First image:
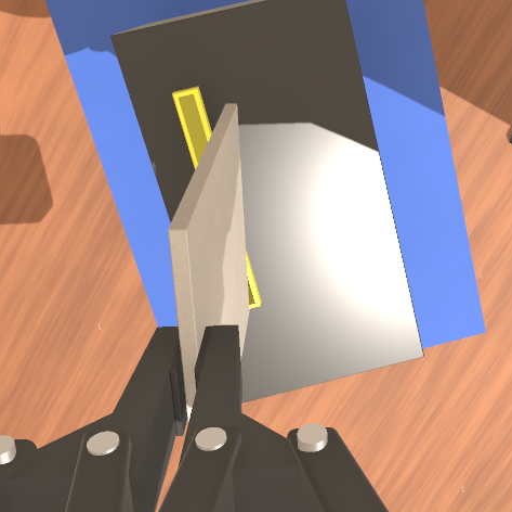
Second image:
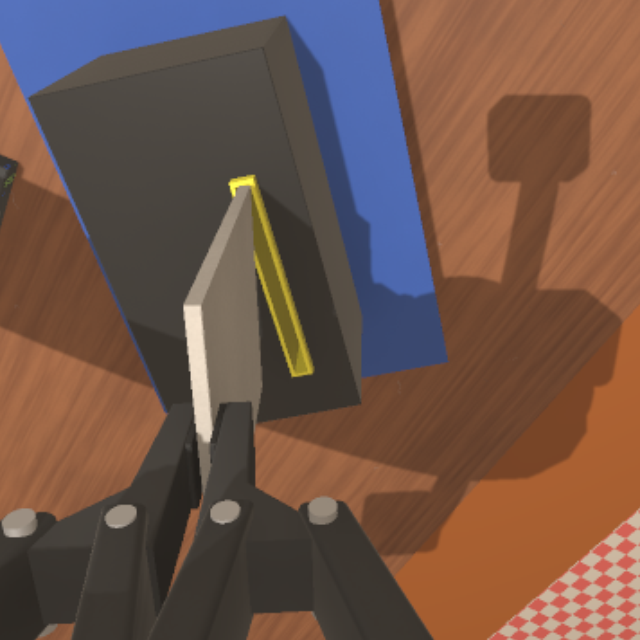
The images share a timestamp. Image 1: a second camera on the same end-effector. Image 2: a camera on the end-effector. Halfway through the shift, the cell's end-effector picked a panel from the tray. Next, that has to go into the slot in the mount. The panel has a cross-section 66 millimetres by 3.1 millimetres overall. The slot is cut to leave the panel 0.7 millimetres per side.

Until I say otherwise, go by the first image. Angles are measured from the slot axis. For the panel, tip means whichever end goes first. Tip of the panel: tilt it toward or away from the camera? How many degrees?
Away, 6.2°
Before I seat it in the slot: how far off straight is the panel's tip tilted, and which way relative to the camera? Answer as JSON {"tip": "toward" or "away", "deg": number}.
{"tip": "toward", "deg": 6.2}
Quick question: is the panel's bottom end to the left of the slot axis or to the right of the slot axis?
right
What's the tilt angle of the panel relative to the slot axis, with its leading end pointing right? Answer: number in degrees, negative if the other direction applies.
0.8
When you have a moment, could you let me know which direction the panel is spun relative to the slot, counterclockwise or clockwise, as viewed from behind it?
Clockwise
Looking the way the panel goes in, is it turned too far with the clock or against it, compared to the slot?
With it
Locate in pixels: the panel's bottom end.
(238, 213)
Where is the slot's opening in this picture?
(218, 205)
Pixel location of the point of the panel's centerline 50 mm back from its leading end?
(215, 301)
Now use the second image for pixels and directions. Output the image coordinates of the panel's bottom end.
(251, 291)
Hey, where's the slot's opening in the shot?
(273, 286)
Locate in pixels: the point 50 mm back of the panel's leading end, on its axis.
(229, 376)
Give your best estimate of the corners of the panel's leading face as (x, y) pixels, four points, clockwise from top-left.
(239, 185), (250, 185), (262, 385), (252, 386)
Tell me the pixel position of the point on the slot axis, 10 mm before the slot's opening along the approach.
(270, 302)
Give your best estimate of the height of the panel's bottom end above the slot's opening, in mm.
5 mm
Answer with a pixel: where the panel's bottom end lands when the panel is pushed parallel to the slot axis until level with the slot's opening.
(253, 283)
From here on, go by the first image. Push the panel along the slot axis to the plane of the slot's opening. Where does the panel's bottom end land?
(239, 208)
